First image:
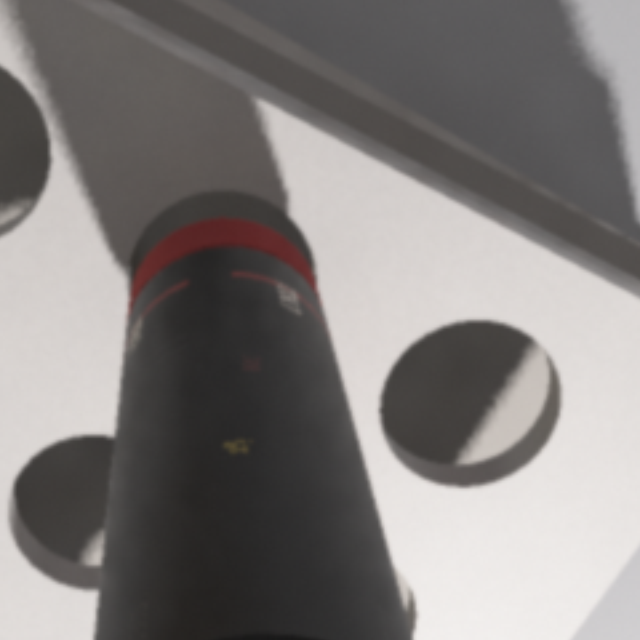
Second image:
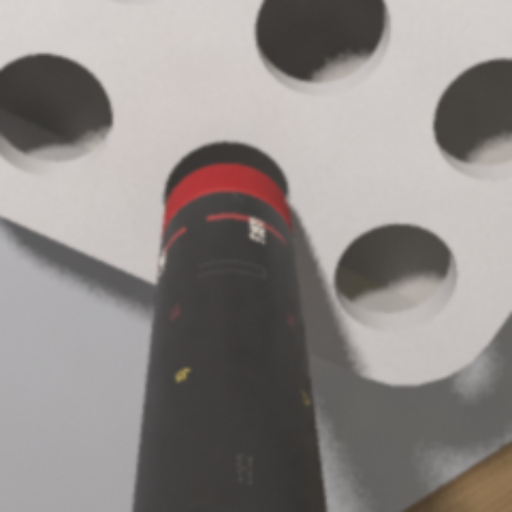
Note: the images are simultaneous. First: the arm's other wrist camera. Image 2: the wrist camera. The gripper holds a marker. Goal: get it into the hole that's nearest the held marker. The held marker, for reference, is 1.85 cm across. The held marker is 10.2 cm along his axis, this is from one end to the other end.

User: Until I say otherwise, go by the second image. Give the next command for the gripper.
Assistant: It's lined up and straight, so push it straight in.
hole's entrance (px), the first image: (222, 283)
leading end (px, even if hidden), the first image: (224, 307)
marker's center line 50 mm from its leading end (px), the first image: (244, 561)
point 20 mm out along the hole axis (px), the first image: (227, 354)
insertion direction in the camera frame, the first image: [-0.01, -0.42, 0.91]
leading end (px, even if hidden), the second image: (227, 219)
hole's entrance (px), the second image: (226, 200)
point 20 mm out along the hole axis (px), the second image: (227, 262)
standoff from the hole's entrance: 7.0 mm
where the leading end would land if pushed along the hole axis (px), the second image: (226, 199)
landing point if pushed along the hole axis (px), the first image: (222, 285)
